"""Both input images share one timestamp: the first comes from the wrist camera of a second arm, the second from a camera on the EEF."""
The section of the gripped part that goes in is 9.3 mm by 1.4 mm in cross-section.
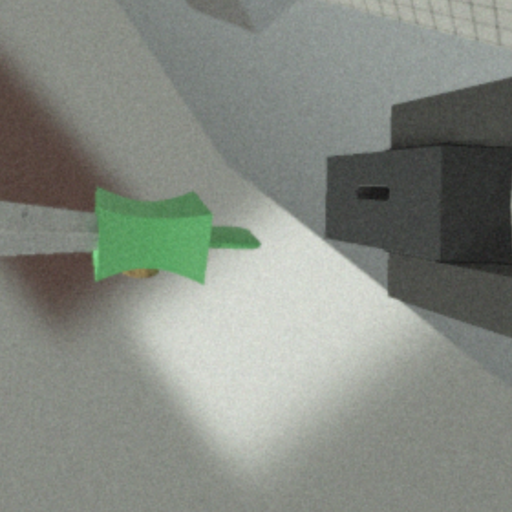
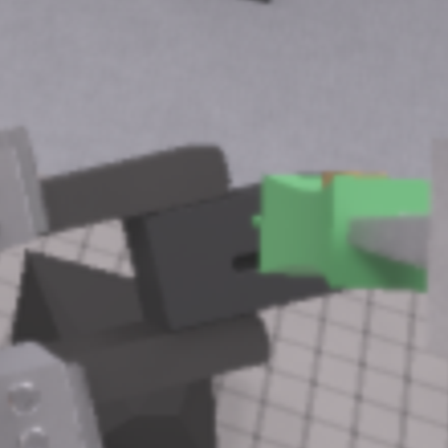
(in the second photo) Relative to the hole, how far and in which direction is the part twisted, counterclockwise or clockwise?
It's twisted 16.2° clockwise.
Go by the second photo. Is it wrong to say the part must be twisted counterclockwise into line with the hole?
No
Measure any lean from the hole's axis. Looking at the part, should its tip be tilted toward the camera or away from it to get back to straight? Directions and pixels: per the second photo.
away
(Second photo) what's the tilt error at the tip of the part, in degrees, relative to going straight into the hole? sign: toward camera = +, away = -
+2.3°
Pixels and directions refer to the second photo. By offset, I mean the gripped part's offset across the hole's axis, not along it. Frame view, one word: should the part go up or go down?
down
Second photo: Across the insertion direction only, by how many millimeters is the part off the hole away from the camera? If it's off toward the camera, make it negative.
-10.5 mm
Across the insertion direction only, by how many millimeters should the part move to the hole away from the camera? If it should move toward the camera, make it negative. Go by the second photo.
+10.5 mm
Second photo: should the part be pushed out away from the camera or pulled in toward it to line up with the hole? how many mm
pushed out away from the camera, 10.5 mm
